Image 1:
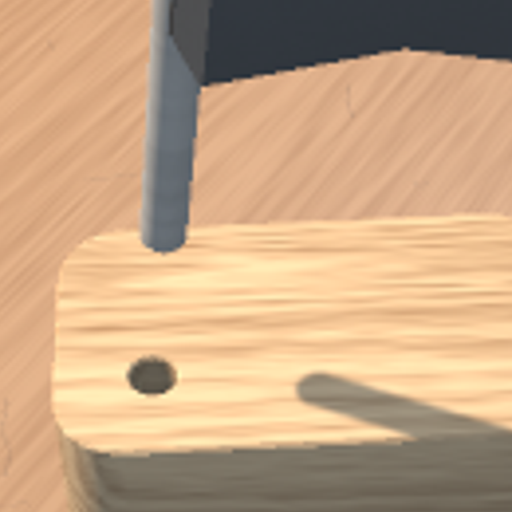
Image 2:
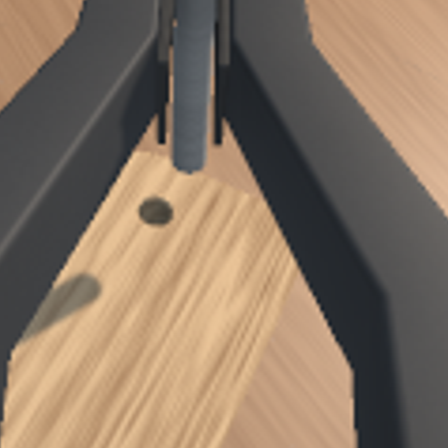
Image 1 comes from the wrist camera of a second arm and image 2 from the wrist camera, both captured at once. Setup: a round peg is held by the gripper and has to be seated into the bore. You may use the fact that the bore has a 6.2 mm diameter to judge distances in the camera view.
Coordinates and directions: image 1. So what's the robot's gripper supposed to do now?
Tilt the round peg's rear end 5° left and 7° farther from the camera, pivoting on its tip. Move the round peg 2.3 mm left and 3.8 mm closer to the camera. Then guide it straight in.
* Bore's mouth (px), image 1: (153, 375)
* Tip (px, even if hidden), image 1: (162, 238)
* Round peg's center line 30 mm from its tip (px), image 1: (176, 57)
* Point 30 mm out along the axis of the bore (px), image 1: (140, 202)
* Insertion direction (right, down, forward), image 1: [0.01, 0.73, 0.68]
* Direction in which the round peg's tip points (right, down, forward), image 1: [-0.08, 0.64, 0.76]
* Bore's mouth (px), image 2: (155, 211)
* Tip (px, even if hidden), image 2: (188, 161)
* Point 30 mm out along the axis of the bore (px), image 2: (181, 107)
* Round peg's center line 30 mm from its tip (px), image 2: (193, 39)
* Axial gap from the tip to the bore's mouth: 20.5 mm
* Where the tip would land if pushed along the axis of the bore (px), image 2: (169, 229)
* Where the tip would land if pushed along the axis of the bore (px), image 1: (170, 352)
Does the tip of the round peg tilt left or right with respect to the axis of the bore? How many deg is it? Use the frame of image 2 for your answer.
Right, 8°
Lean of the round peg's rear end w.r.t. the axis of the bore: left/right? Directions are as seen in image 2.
Left
